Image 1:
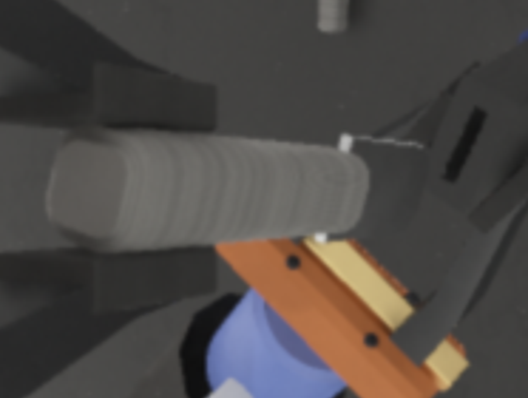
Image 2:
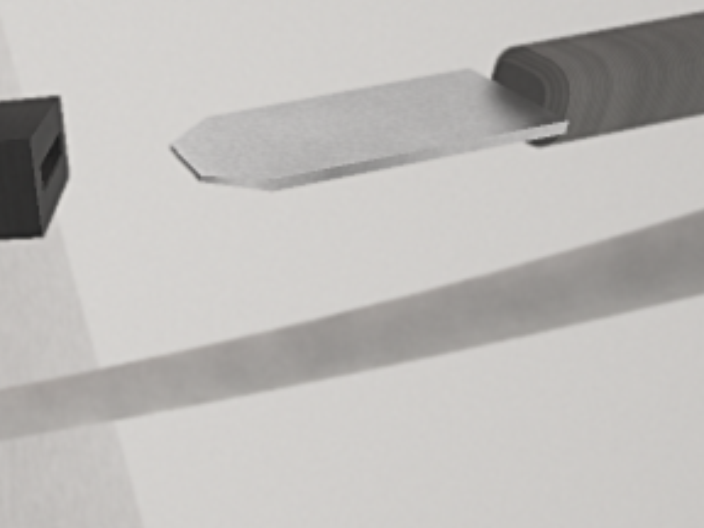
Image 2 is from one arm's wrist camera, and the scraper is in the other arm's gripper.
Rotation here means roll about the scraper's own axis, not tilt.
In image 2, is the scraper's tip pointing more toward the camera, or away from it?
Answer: Toward
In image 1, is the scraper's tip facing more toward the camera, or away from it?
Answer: Away
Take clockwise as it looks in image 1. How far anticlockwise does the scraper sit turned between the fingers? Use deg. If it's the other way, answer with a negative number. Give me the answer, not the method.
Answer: -16
